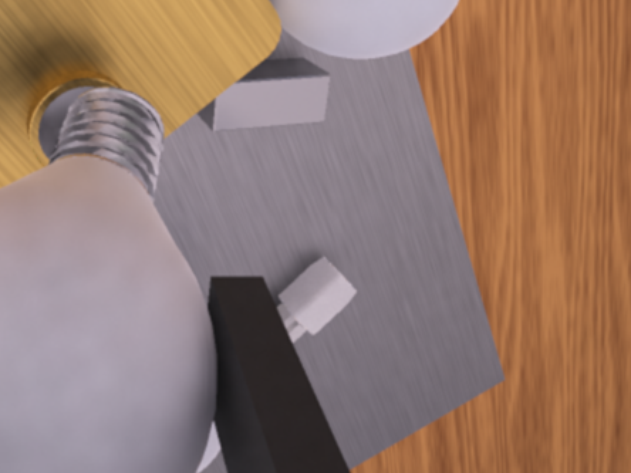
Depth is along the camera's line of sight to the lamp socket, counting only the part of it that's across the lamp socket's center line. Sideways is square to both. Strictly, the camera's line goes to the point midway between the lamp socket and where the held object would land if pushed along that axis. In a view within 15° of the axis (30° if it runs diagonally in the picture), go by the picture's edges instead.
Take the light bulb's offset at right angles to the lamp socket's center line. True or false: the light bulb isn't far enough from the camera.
True
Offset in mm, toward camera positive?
5.0 mm
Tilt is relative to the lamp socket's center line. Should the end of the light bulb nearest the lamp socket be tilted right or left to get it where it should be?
left
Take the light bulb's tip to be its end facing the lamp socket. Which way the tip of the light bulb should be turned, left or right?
It should be turned to the left.
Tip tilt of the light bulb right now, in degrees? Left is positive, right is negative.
-31°
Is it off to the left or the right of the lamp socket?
right
